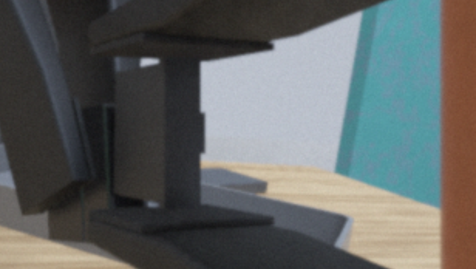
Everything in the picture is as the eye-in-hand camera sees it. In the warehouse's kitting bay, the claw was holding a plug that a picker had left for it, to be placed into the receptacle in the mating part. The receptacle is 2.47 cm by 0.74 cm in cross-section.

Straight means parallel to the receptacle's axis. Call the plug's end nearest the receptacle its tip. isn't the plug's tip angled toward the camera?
no
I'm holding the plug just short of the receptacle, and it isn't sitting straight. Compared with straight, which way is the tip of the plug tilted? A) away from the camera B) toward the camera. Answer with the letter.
A
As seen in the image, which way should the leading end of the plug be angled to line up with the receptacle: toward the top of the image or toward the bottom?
bottom
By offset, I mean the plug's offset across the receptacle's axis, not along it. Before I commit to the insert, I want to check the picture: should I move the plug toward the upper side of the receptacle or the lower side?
Move it toward the lower side in the picture.
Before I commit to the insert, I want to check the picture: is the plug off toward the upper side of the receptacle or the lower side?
It's off toward the upper side in the picture.
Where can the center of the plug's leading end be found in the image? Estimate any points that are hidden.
[129, 132]
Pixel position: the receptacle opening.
[128, 173]
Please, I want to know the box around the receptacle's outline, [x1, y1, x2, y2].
[110, 110, 145, 237]
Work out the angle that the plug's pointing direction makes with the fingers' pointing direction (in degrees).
0.0°
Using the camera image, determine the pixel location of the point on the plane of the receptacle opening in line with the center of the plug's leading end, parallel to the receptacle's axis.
[123, 133]
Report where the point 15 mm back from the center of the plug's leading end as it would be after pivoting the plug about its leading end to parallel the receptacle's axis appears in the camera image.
[182, 124]
